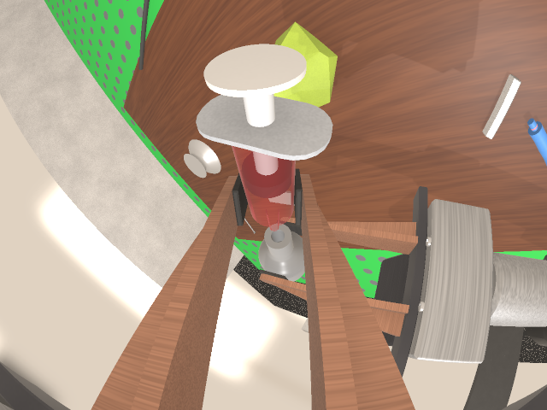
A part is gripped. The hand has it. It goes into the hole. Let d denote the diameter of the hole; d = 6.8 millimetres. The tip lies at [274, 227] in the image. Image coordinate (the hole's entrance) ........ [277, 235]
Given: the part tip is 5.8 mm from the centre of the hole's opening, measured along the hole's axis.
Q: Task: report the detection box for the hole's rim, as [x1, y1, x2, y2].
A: [270, 229, 284, 242]
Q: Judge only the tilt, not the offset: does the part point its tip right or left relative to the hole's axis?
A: Left
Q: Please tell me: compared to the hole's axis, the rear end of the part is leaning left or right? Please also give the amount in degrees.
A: Right, 4°
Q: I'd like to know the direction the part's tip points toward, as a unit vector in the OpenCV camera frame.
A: [0.05, 0.48, 0.87]
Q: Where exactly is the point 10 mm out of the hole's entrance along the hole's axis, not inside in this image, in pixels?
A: [275, 227]
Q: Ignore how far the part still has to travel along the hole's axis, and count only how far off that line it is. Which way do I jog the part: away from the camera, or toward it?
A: toward
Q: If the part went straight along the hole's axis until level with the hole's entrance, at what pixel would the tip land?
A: [275, 231]
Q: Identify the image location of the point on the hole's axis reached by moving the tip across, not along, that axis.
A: [276, 231]
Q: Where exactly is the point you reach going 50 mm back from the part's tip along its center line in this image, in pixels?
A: [265, 157]
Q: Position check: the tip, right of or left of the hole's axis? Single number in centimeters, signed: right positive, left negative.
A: 0.0
